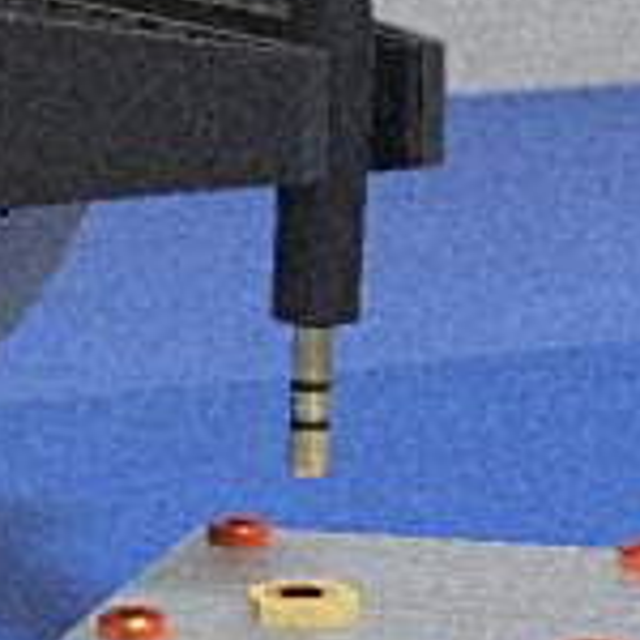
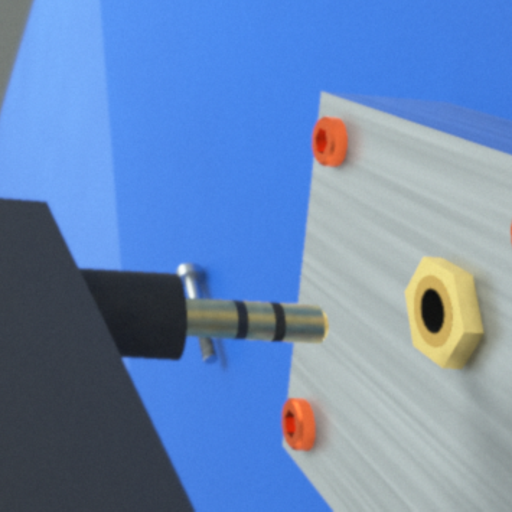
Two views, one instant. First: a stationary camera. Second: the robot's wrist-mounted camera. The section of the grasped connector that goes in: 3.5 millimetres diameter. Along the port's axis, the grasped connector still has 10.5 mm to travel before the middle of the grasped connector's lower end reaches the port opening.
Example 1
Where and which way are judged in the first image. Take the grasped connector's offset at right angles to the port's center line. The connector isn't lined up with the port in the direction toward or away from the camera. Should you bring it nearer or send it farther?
Nearer
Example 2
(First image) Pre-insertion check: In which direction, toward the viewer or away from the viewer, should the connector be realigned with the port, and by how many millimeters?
Toward the viewer, 2 mm
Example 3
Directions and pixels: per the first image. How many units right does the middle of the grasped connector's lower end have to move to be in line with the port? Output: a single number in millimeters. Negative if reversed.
0
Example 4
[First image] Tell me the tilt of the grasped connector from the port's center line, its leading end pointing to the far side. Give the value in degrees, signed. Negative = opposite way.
-1.3
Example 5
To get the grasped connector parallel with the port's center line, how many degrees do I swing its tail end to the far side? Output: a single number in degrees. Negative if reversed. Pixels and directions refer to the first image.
-1.3
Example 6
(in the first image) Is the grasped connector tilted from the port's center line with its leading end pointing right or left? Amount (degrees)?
Left, 2.6°
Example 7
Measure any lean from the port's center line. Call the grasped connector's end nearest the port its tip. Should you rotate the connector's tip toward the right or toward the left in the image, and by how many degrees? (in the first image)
Toward the right, 2.6°
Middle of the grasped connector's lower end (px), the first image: (306, 474)
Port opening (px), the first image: (301, 592)
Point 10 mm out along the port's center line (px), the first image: (301, 484)
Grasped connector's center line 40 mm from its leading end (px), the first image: (330, 20)
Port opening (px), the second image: (432, 310)
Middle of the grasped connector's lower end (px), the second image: (323, 324)
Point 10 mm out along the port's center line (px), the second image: (330, 303)
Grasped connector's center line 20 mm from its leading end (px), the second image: (113, 312)
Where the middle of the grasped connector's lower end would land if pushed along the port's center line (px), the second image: (430, 332)
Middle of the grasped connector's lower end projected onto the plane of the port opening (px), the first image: (305, 586)
